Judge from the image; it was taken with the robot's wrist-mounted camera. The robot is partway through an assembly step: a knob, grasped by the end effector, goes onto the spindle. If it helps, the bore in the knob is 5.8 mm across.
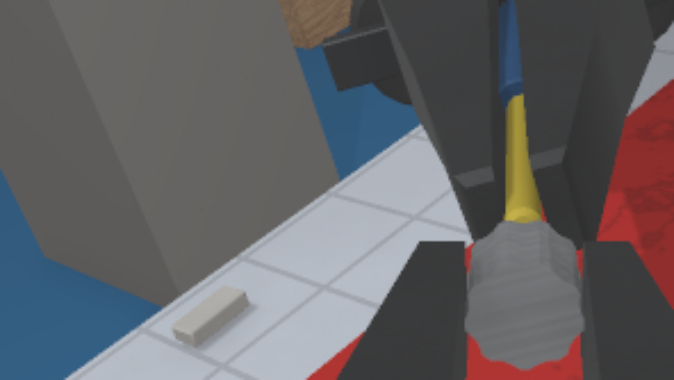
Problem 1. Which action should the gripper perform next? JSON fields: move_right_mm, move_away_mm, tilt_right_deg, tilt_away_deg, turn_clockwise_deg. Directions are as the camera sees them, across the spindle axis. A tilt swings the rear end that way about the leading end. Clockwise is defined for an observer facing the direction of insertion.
{"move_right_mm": 0.0, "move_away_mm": 0.0, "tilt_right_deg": 0, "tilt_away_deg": 0, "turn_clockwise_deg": 0}

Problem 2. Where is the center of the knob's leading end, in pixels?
(523, 268)

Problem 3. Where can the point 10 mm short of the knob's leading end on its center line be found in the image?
(524, 303)

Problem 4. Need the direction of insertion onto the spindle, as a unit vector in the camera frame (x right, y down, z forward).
[0.02, -0.42, 0.91]

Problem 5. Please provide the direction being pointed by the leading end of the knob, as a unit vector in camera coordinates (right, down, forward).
[0.02, -0.42, 0.91]

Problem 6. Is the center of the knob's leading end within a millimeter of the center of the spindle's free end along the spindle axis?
no

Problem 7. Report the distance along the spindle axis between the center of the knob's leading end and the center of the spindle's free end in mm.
13.5 mm

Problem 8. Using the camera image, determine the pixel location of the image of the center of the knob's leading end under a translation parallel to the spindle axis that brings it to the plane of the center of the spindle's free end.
(523, 227)
